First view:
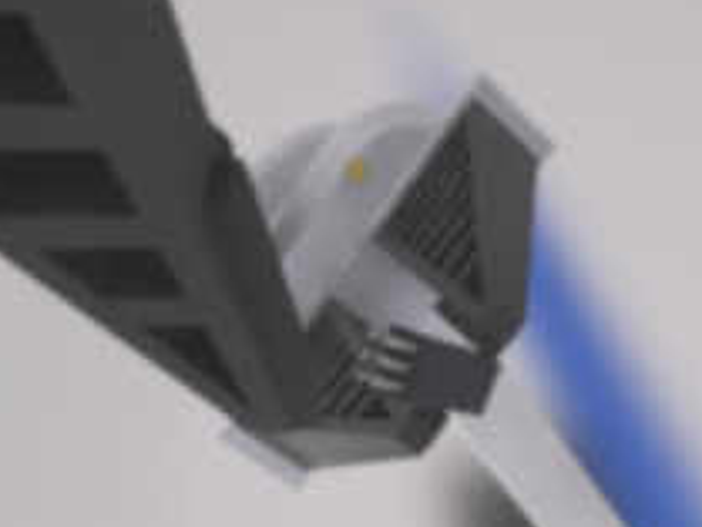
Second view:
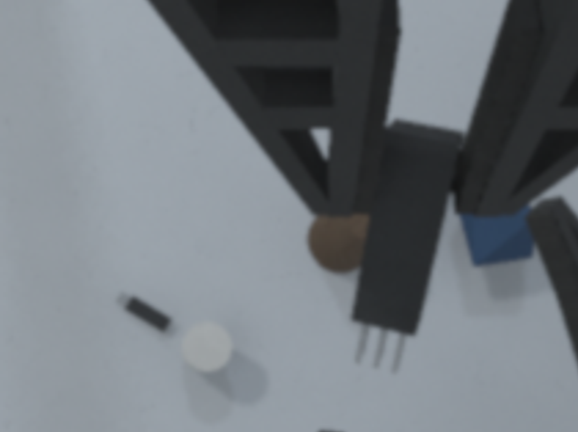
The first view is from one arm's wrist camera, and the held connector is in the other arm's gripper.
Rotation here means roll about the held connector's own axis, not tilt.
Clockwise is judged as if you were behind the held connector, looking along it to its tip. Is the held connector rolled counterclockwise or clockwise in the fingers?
clockwise
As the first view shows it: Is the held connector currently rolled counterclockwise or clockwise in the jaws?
counterclockwise
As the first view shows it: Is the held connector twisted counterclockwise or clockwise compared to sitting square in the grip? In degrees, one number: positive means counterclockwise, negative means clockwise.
16
